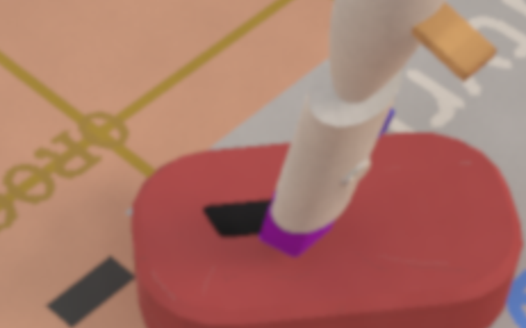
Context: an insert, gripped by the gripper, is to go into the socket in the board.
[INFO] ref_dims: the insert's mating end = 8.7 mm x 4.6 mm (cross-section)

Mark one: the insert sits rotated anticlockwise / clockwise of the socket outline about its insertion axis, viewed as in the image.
anticlockwise

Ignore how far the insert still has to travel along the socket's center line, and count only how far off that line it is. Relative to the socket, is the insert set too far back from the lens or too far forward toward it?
Too far forward toward the lens, 3.2 mm.

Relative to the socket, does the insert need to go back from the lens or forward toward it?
Back from the lens, 3.2 mm.

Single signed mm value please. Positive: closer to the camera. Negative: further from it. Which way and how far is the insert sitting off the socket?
3.2

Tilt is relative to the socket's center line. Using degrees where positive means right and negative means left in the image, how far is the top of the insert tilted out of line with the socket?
7°

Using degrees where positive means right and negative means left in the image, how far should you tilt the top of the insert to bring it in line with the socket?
-7°

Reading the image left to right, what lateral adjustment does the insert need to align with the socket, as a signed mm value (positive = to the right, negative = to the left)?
-6.2 mm

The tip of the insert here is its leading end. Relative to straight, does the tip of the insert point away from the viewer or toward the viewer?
away

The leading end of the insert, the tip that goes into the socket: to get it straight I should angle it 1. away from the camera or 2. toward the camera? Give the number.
2

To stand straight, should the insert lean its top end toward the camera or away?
away
